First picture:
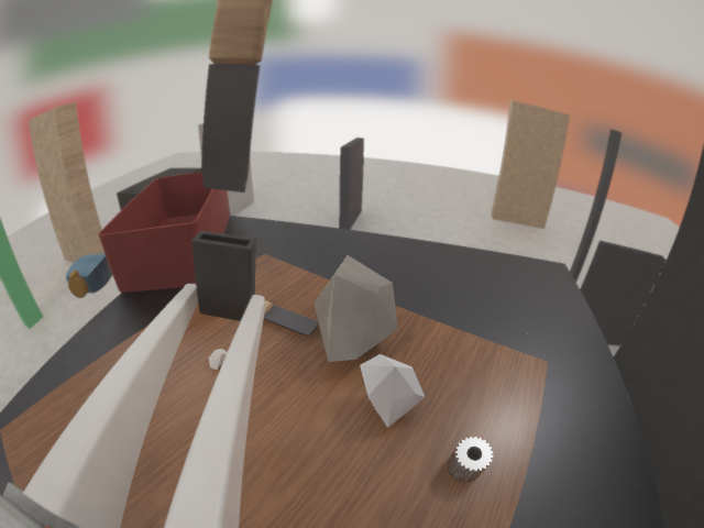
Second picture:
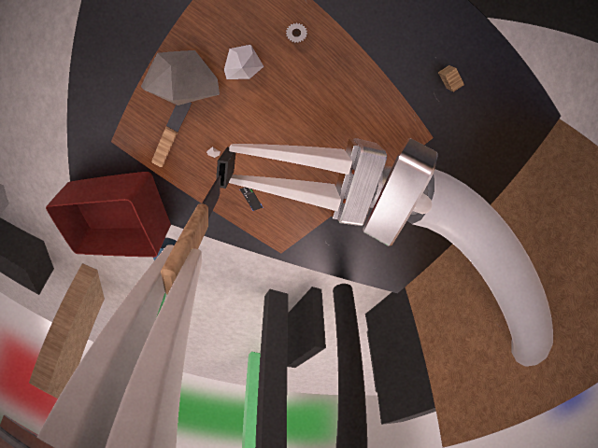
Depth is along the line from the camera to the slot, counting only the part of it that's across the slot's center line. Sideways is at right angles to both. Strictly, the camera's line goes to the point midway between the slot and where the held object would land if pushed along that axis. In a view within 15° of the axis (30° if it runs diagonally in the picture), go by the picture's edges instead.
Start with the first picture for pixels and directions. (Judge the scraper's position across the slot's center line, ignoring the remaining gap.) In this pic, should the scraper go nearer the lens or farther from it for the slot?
Farther
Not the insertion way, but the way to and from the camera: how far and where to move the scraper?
4.0 mm farther from the camera
